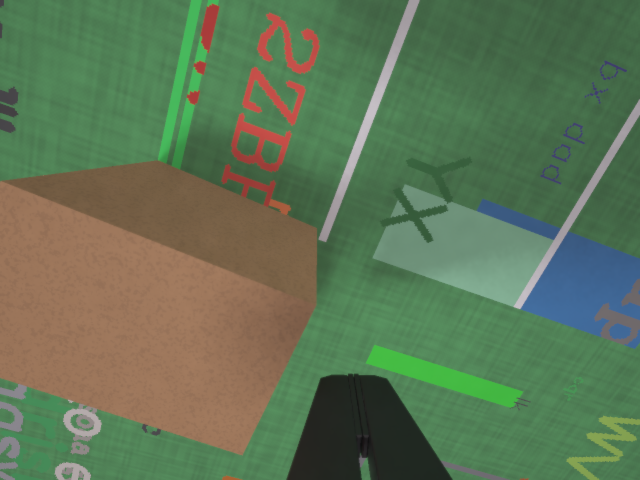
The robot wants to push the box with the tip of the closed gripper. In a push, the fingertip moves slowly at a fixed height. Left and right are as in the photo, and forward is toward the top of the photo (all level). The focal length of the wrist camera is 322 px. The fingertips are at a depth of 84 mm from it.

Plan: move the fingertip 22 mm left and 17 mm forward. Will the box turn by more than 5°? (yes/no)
yes

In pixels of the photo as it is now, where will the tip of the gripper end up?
[263, 325]

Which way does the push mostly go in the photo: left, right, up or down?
left

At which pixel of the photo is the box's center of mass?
[192, 279]

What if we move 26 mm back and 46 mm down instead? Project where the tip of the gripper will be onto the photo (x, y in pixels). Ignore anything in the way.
[339, 354]

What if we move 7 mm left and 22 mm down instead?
[324, 333]

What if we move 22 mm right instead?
[437, 382]
